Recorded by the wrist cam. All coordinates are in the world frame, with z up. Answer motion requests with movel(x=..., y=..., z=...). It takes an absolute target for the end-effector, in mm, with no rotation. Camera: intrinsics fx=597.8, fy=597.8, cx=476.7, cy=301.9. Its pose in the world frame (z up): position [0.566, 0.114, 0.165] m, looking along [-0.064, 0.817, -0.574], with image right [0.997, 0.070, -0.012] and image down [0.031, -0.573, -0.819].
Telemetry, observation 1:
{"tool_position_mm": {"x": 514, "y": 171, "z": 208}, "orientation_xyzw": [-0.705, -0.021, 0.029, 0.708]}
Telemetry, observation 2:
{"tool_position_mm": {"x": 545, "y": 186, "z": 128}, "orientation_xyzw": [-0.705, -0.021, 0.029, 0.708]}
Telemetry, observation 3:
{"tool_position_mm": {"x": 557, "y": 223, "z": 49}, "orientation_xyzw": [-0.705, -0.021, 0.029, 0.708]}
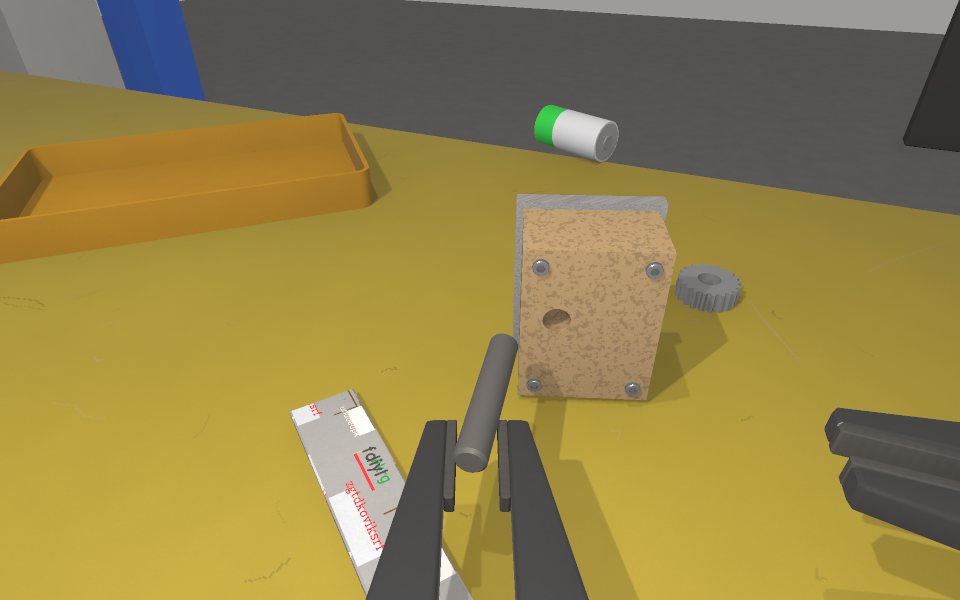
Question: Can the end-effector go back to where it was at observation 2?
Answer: movel(x=545, y=186, z=128)
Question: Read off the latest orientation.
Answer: [-0.705, -0.021, 0.029, 0.708]
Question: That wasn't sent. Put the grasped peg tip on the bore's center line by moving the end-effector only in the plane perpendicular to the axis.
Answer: movel(x=573, y=223, z=49)
